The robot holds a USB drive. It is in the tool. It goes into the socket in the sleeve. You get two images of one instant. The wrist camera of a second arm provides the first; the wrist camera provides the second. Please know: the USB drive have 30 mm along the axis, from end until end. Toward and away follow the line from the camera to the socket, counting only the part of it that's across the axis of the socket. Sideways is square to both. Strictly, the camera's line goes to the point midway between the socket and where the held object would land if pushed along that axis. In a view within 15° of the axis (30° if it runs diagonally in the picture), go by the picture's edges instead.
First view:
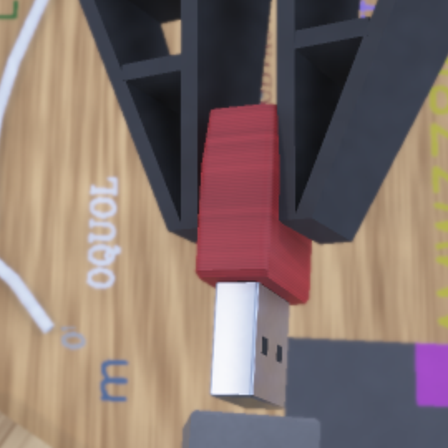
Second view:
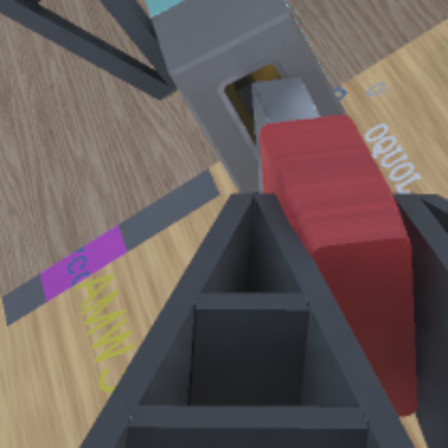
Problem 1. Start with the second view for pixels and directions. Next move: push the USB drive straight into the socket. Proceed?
Not yet. Roll the USB drive 22 degrees anticlockwise, as seen from its rear end. Then guide it straight in.

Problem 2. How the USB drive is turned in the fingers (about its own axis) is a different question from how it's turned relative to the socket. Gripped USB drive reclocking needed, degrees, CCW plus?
-8°

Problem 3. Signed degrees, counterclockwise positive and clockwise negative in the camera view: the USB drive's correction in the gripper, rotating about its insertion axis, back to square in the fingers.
-8°
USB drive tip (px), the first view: [248, 403]
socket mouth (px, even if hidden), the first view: [246, 421]
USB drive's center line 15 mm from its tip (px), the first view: [255, 264]
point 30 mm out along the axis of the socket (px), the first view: [260, 146]
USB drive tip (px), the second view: [280, 137]
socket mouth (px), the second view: [277, 128]
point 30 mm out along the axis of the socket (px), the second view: [361, 318]
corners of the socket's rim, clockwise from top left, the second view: [221, 87], [272, 61], [332, 168], [282, 192]
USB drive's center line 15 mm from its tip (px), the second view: [318, 224]
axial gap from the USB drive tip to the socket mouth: 2 mm
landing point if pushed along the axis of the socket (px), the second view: [275, 127]
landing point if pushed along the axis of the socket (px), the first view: [247, 421]

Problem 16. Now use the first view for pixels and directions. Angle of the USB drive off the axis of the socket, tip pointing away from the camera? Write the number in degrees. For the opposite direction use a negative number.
0
